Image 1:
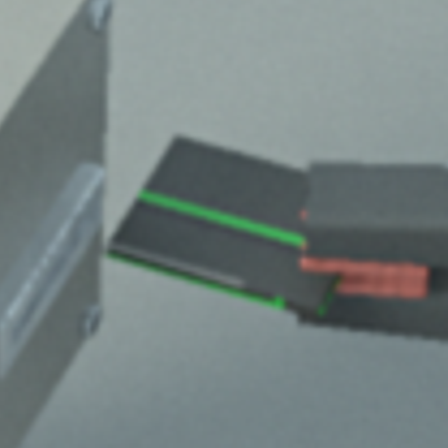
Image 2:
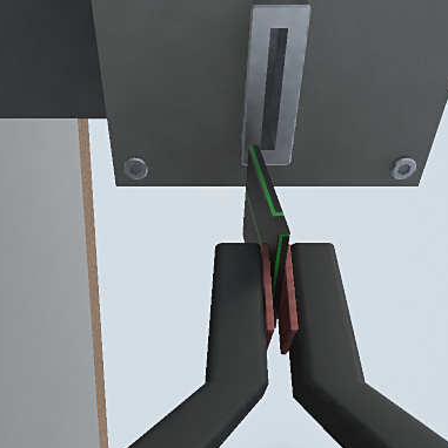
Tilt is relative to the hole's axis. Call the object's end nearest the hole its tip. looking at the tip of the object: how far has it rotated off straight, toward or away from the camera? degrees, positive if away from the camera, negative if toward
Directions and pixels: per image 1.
+4°
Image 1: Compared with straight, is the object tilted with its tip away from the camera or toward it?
It's tilted with its tip away from the camera.
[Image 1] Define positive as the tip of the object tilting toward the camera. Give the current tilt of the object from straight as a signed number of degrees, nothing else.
-4
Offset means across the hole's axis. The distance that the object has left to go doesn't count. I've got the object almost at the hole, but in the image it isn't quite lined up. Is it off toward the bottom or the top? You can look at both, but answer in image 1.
top
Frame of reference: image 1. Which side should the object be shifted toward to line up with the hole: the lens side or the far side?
the lens side
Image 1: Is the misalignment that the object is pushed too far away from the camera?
Yes
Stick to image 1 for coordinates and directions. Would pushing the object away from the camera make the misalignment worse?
Yes
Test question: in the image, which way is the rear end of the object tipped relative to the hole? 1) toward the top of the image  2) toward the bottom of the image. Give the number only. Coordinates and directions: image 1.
1
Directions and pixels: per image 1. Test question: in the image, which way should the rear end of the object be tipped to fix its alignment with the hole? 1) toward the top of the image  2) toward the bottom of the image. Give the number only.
2
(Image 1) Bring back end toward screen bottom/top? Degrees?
Toward screen bottom, 3°
